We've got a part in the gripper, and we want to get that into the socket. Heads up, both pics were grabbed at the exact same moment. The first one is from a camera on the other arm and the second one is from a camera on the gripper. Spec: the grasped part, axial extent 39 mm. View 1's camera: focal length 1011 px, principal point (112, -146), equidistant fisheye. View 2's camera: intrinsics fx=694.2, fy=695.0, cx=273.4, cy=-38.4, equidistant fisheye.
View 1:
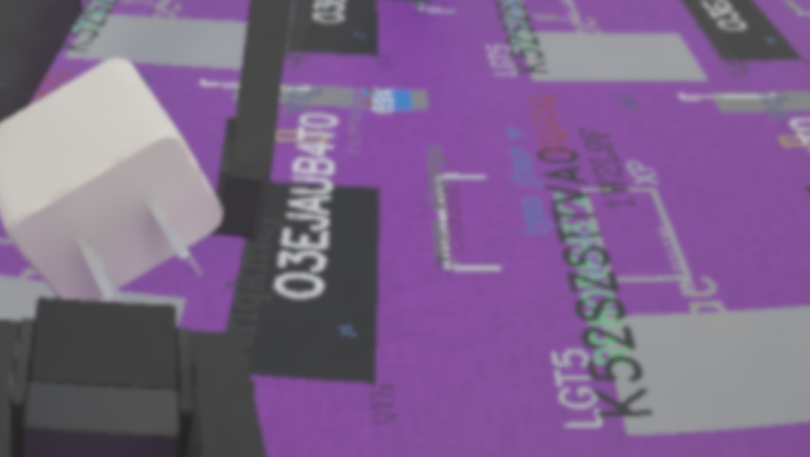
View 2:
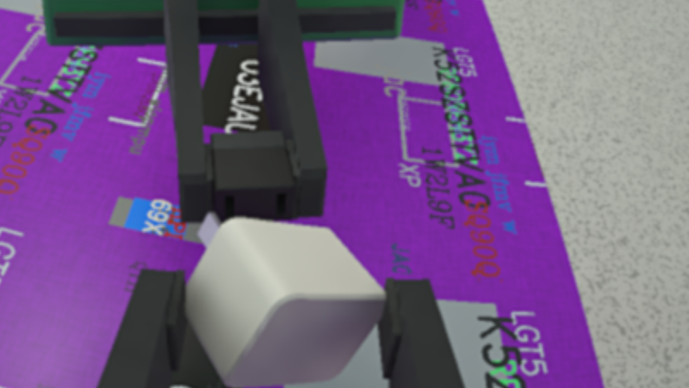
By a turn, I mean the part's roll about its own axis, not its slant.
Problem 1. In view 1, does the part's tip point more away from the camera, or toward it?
Toward
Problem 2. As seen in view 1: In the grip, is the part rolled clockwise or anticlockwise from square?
Anticlockwise
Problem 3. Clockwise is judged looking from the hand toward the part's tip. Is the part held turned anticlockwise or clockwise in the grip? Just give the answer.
Clockwise
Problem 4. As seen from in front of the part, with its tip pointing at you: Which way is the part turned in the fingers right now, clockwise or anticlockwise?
Anticlockwise
